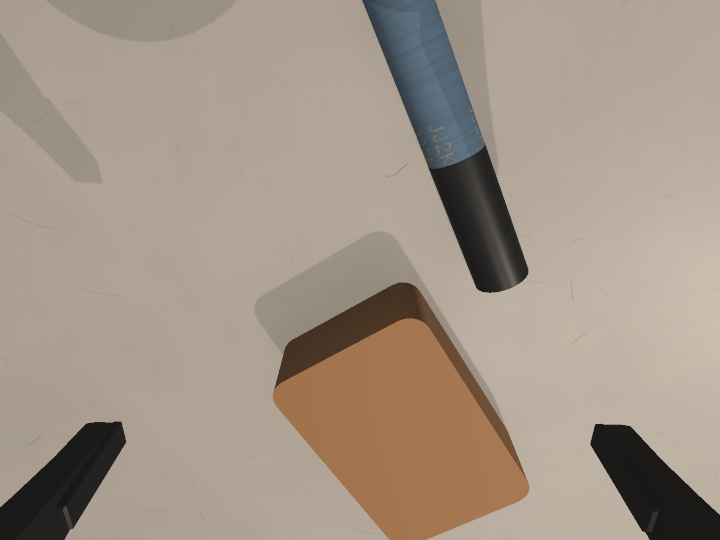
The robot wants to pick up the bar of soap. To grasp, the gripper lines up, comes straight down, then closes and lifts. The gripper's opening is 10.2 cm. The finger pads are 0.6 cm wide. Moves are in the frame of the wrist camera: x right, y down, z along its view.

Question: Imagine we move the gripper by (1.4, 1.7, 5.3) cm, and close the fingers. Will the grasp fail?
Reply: No.

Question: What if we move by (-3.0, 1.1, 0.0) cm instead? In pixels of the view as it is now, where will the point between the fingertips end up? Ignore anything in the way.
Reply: (219, 483)

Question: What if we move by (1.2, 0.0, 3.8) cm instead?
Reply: (398, 389)

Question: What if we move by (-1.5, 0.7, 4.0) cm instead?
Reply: (309, 409)

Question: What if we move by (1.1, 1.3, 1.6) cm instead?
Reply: (404, 462)
